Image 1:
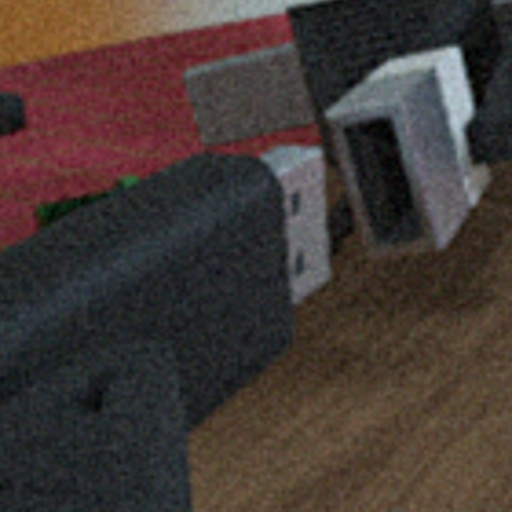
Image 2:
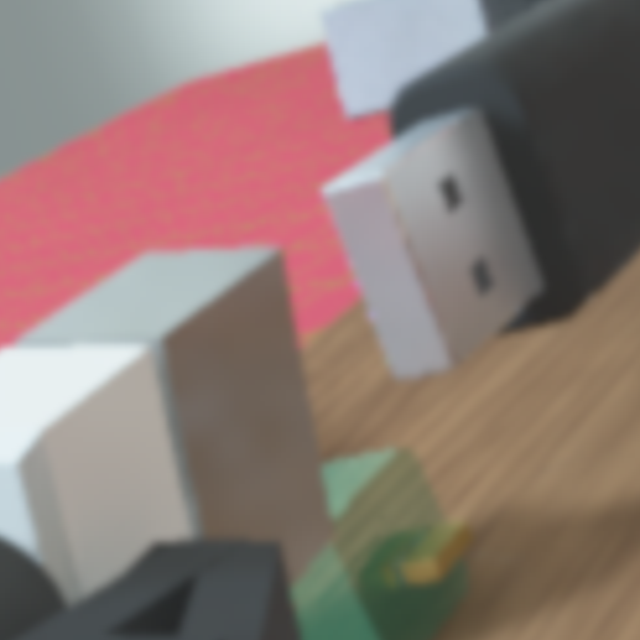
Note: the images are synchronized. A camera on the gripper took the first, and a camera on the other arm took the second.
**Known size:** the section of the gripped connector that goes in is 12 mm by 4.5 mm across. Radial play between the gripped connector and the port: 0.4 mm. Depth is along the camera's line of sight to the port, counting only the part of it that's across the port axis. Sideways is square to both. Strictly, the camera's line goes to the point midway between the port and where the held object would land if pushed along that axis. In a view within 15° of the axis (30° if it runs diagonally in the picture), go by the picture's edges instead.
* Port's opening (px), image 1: [383, 182]
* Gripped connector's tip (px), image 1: [304, 212]
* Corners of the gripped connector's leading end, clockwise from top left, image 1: [278, 145], [323, 148], [330, 279], [286, 274]
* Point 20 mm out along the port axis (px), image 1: [317, 256]
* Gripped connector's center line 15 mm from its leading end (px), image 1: [218, 267]
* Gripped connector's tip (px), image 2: [387, 280]
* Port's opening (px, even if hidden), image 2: [243, 393]
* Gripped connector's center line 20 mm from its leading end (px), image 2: [539, 162]
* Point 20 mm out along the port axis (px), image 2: [389, 269]
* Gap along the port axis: 12.2 mm
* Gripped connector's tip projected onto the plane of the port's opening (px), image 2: [296, 358]
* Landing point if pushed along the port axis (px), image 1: [345, 171]
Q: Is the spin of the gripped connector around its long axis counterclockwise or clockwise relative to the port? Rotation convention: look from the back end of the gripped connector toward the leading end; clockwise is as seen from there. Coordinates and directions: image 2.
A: Clockwise
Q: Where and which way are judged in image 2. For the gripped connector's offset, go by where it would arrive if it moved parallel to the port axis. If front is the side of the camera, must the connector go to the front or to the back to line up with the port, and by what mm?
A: To the back, 3.9 mm.
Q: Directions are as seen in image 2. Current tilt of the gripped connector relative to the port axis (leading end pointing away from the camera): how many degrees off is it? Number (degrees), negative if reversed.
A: 8
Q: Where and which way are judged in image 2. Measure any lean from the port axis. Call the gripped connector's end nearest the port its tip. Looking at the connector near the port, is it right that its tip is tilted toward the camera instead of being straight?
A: No
